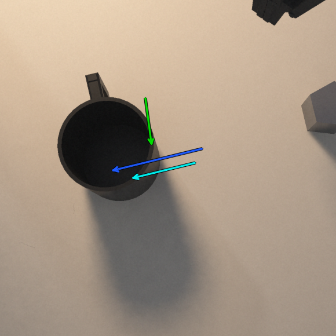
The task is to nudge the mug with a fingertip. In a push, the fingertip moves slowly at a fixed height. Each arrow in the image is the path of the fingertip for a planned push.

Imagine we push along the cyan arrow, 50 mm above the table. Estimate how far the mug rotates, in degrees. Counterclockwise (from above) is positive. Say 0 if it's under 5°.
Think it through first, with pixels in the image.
The push goes from (194, 162) to (133, 177).
In the image, it goes mostly left.
The center of mass is at (113, 148).
The push's line passes below the center of mass.
Pushing left, below the center of mass, turns it clockwise.
Answer: -36
